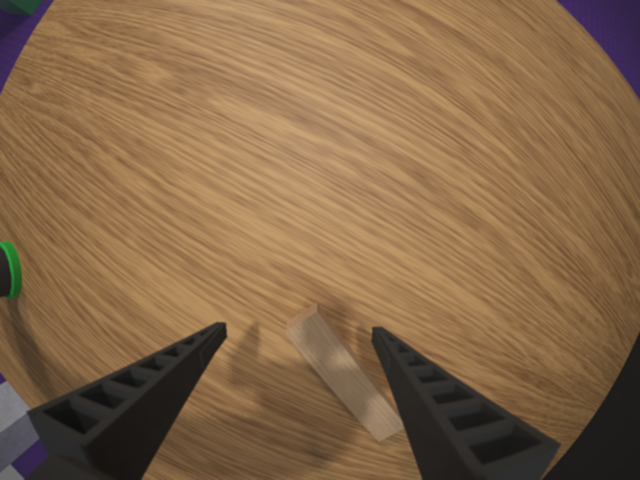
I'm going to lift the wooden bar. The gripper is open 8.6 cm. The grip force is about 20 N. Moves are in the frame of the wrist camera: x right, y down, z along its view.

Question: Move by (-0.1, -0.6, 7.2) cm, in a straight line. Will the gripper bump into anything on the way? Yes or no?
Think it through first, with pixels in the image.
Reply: Path of the gripper's tip: (298, 333) to (303, 298)
Height above the table: 9.9 cm to 2.7 cm
Nothing is in the way.
Answer: No

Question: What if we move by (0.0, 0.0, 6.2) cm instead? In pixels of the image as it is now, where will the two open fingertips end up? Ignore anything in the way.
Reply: (250, 306) and (357, 309)

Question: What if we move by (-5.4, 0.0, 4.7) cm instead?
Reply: (183, 306) and (288, 314)

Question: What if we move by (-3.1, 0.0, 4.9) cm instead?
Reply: (209, 308) and (318, 313)

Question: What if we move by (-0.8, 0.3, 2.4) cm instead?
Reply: (227, 322) and (353, 327)
